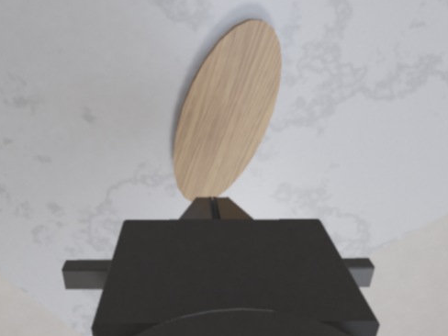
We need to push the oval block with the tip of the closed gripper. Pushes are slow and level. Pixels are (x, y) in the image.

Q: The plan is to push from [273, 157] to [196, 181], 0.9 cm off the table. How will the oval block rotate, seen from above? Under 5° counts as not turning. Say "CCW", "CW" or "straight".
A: CW

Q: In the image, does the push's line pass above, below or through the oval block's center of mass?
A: Below it

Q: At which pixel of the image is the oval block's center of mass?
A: [223, 119]

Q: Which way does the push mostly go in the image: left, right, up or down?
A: left
